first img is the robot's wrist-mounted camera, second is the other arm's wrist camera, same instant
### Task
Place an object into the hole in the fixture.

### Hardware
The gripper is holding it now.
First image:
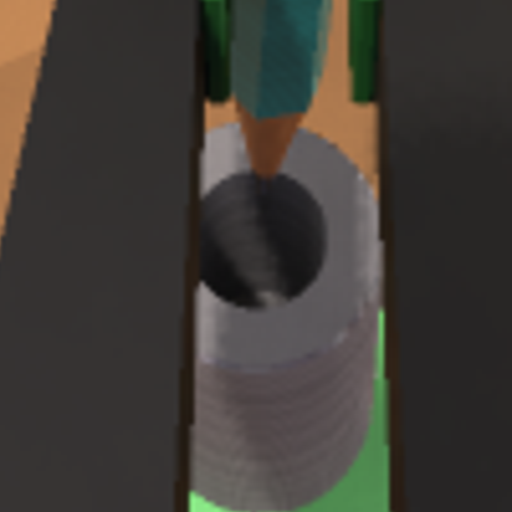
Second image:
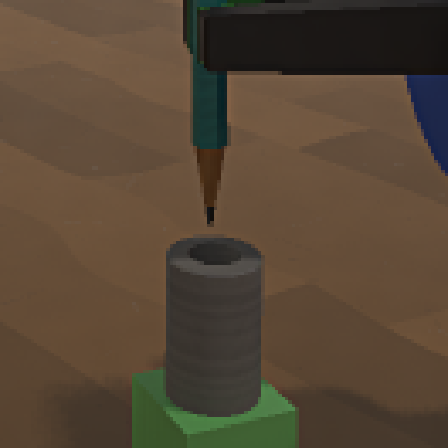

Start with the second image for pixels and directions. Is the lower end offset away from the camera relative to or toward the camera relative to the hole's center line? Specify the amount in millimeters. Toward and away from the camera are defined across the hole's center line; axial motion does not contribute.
Away, 0.2 mm
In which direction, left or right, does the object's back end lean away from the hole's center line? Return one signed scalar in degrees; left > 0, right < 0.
1
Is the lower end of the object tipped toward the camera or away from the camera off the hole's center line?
Toward
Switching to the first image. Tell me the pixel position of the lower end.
(263, 190)
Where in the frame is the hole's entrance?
(257, 237)
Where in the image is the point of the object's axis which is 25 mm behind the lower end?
(277, 28)
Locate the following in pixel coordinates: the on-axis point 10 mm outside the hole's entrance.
(256, 181)
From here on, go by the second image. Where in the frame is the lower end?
(210, 226)
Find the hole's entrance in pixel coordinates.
(214, 254)
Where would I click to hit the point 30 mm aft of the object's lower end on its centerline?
(209, 95)
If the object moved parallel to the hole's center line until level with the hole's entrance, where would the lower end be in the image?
(209, 253)
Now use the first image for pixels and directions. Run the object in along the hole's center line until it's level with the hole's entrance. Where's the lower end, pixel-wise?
(263, 225)
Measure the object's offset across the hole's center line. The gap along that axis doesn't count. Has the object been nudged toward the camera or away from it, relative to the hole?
Away from it
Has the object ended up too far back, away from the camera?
Yes
